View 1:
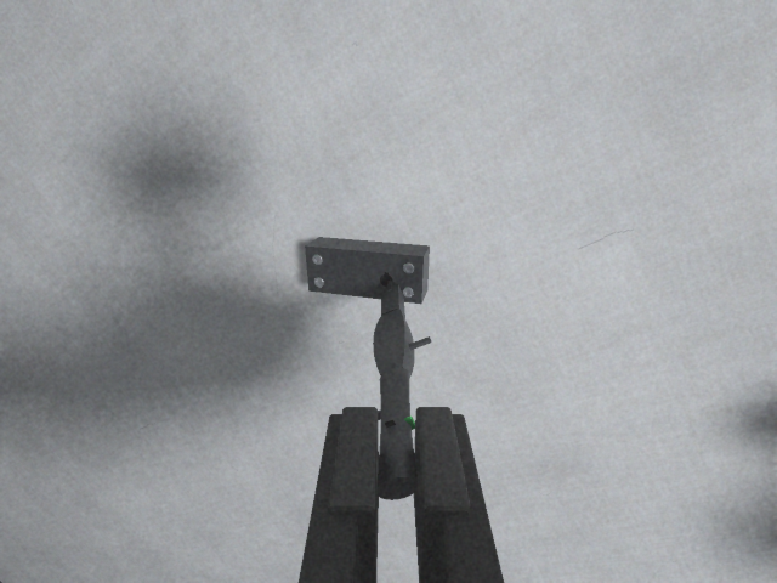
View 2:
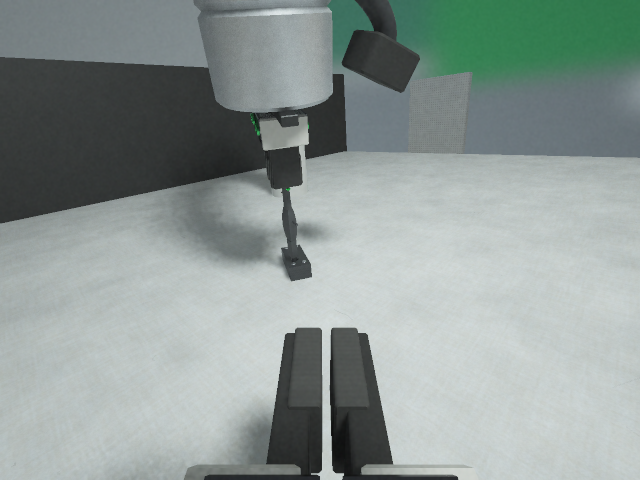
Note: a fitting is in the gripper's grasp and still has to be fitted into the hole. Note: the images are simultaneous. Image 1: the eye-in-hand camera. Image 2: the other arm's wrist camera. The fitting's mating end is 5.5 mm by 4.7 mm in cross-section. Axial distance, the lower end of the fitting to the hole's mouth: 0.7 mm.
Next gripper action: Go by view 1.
Swing the fitting's rear end 15° left, pivoting on its tip. Twist it 24° clockwise, as seen from its rear end. Shift the fitting 2.8 mm left and 2.0 mm up in the image. Then push it straight in.
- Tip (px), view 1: (392, 286)
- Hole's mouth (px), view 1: (386, 280)
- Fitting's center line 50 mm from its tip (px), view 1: (394, 361)
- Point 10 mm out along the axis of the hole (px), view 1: (379, 290)
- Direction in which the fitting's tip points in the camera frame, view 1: [0.00, -0.43, 0.90]
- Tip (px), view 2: (293, 260)
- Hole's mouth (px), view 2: (295, 259)
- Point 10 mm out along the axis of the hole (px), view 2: (294, 249)
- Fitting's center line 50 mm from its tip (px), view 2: (288, 214)
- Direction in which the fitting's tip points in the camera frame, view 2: [0.03, 0.80, 0.60]
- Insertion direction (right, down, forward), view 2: [0.08, 0.92, 0.38]
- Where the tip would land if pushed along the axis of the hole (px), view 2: (293, 261)
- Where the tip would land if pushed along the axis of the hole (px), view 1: (393, 285)
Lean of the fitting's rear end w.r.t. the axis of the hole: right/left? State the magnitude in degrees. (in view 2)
0°
